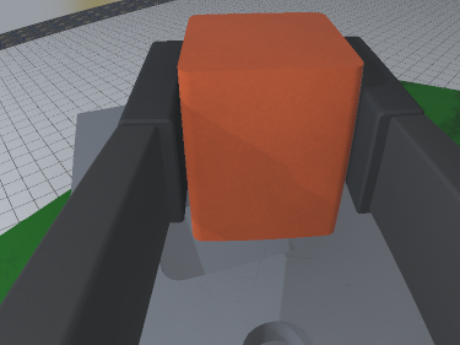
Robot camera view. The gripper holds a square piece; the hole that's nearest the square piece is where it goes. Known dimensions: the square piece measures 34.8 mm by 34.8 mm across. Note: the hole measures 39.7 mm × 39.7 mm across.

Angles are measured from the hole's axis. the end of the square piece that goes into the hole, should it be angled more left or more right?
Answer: right

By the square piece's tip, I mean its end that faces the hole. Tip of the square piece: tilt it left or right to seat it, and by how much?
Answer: Right by 3°

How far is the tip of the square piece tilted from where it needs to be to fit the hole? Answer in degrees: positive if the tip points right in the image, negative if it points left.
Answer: -3°

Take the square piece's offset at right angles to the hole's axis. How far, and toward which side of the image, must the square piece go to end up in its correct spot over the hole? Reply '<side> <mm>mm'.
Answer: left 12.0mm

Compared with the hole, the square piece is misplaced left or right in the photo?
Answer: Right

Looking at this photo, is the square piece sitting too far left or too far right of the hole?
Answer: It's sitting too far right.

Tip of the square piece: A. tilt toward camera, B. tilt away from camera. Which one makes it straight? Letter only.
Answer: A

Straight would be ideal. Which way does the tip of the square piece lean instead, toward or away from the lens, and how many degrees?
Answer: Away from the lens, 2°

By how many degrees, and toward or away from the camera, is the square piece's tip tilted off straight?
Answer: 2 degrees, away from the camera.

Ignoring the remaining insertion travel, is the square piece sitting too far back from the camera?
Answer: No.

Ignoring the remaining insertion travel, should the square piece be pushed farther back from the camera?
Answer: Yes.

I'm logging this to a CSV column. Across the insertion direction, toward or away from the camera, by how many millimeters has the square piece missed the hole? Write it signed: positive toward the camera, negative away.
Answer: 4.1

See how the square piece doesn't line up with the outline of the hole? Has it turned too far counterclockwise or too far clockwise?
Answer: clockwise
